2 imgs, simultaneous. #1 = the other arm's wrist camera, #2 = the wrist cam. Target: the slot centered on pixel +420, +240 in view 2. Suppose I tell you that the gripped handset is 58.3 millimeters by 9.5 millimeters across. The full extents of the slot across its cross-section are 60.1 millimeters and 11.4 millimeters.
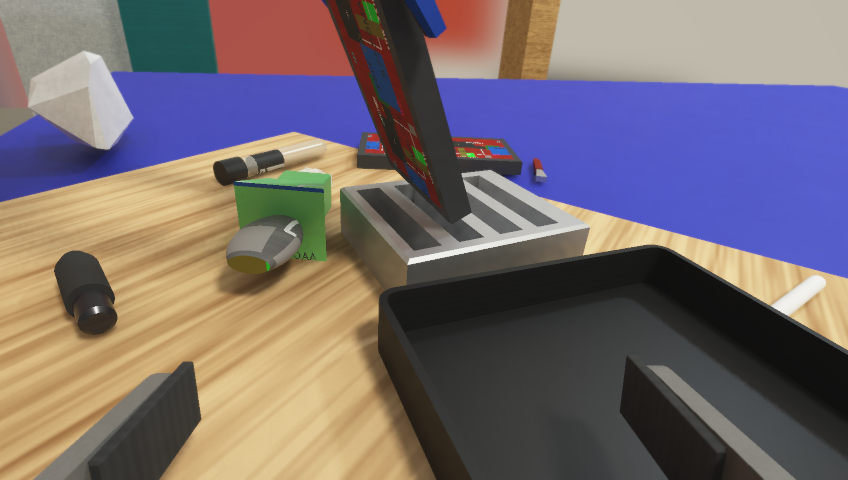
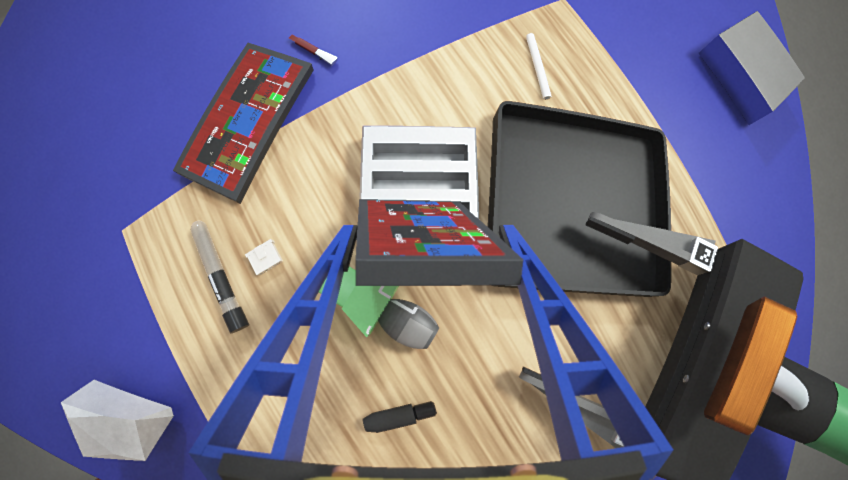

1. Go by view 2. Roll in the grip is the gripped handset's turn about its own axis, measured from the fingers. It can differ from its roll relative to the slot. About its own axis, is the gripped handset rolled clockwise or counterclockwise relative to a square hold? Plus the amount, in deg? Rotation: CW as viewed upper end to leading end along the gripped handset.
clockwise, 3 degrees
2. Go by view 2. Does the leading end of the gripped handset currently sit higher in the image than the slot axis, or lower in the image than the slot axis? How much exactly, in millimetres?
higher, 18 mm
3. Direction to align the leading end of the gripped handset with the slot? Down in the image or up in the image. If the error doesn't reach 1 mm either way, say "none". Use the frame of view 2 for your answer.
down
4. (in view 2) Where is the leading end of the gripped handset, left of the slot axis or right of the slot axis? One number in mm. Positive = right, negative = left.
-7
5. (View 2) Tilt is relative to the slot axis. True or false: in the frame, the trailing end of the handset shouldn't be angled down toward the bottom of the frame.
True
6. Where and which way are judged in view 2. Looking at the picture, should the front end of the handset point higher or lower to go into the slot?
lower
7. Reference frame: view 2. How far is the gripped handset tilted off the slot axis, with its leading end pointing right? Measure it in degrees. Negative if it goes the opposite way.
-5
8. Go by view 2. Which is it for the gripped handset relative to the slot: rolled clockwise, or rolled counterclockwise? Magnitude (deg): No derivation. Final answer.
clockwise, 1 degree
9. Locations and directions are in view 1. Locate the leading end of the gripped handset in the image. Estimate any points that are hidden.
[426, 186]
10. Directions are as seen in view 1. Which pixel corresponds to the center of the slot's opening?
[394, 214]
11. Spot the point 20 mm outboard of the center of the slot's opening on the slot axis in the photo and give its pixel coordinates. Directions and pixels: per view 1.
[395, 168]
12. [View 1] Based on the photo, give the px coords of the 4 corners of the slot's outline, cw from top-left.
[356, 190], [379, 187], [442, 245], [414, 250]
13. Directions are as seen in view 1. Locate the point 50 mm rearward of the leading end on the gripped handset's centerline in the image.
[389, 78]
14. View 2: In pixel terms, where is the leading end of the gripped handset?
[409, 207]
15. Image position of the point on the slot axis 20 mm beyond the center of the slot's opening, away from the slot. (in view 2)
[422, 235]
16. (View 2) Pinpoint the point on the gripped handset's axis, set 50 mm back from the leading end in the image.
[419, 228]
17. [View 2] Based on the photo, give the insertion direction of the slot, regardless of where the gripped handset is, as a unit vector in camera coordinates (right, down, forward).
[-0.05, 0.15, 0.99]
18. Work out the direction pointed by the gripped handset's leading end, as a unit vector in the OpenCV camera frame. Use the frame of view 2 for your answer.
[-0.13, -0.27, 0.95]
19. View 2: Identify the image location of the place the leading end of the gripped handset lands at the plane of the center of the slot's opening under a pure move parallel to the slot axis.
[408, 210]
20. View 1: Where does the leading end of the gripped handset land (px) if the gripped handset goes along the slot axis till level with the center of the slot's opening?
[425, 202]
